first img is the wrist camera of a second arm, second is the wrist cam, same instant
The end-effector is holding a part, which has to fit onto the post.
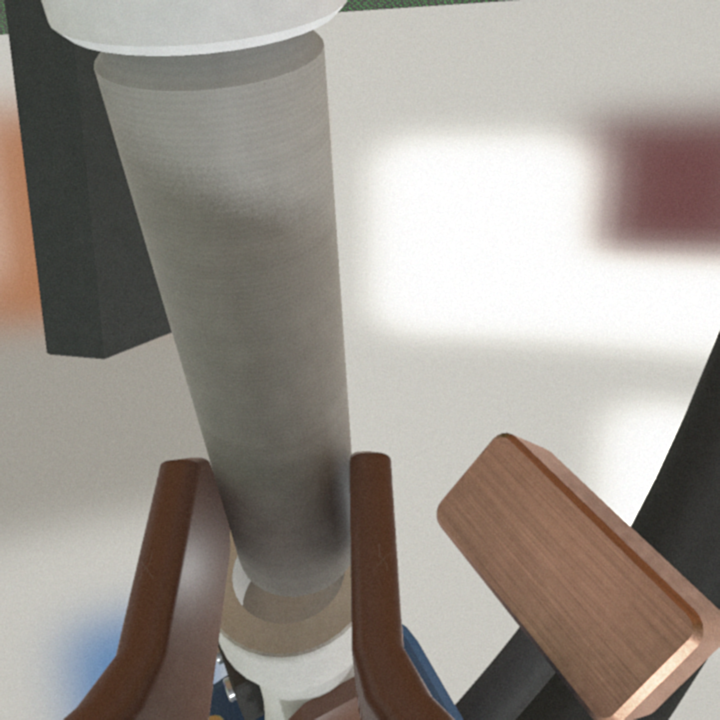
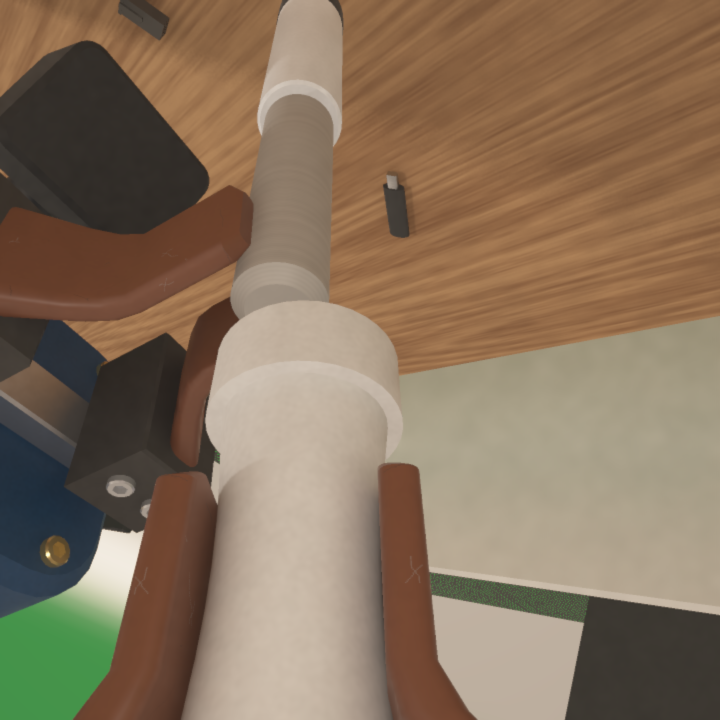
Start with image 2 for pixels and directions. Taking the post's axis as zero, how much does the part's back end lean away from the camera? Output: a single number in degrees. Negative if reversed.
0
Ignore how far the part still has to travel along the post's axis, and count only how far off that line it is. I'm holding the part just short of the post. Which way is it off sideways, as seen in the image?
Right.
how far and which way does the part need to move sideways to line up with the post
4 mm left
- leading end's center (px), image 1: (288, 569)
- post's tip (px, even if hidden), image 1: (299, 550)
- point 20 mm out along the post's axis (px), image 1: (314, 632)
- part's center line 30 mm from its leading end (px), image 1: (309, 669)
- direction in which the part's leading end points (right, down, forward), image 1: [-0.03, -0.75, -0.66]
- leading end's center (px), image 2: (308, 367)
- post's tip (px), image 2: (278, 311)
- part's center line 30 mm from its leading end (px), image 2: (295, 609)
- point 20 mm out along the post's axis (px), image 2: (265, 430)
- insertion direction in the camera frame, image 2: [-0.02, -0.70, 0.71]
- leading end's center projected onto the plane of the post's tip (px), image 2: (311, 313)
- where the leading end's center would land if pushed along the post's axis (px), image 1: (279, 524)
